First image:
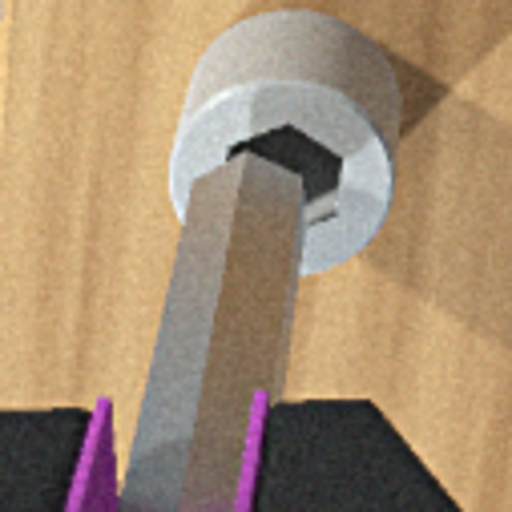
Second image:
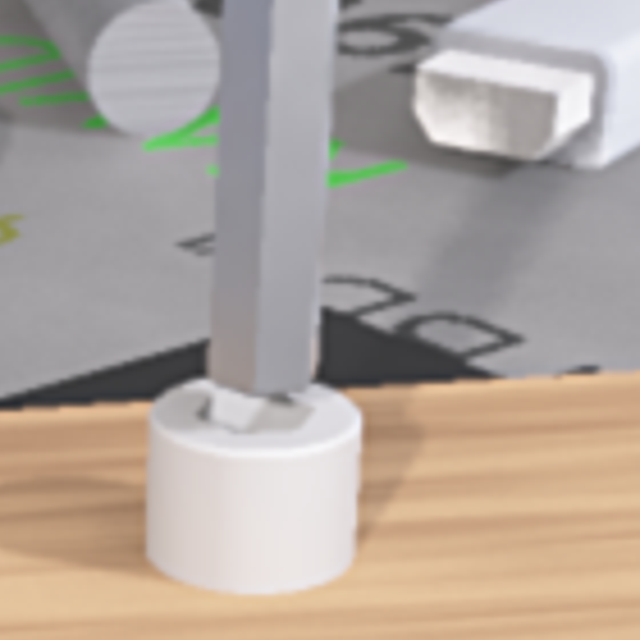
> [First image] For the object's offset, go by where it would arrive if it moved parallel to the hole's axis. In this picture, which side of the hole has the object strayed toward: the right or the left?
It has strayed toward the left.

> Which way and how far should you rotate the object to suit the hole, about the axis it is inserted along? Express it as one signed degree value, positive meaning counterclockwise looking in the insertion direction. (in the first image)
-9°

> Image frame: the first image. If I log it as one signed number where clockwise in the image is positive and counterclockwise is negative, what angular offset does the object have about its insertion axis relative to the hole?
-9°
